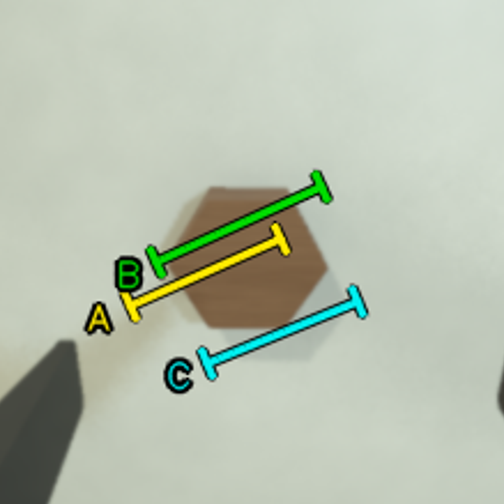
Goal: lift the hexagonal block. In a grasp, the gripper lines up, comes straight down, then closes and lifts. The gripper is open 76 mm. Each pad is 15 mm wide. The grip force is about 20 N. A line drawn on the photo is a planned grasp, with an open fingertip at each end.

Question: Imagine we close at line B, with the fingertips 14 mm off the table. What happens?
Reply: It's held firmly, and lifts cleanly.
